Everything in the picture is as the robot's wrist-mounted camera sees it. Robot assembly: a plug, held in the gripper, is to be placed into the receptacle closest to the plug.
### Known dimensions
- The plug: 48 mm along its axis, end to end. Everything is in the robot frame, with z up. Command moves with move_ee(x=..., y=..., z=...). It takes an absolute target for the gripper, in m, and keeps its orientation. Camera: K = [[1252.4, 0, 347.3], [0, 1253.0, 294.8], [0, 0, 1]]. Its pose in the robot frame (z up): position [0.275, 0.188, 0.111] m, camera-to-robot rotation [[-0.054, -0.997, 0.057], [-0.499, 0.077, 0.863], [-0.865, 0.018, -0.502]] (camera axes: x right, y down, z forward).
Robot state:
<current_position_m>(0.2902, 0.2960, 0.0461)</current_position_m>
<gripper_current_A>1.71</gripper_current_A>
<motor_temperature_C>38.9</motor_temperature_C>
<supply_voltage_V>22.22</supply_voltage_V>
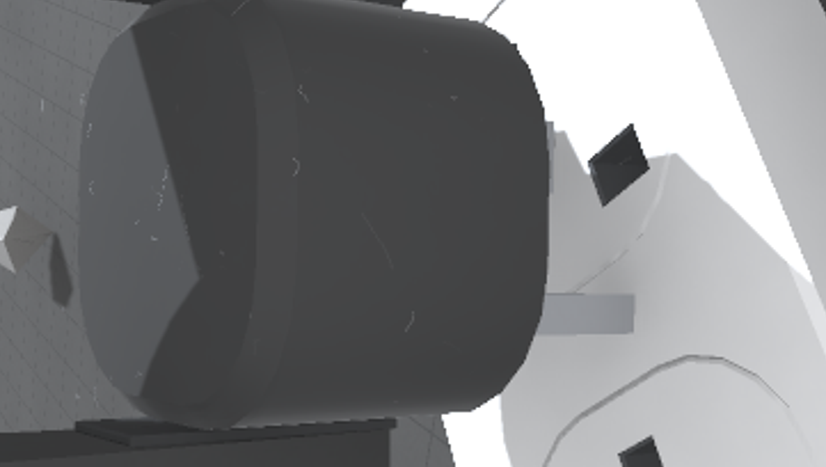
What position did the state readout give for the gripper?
(0.2902, 0.2960, 0.0461)
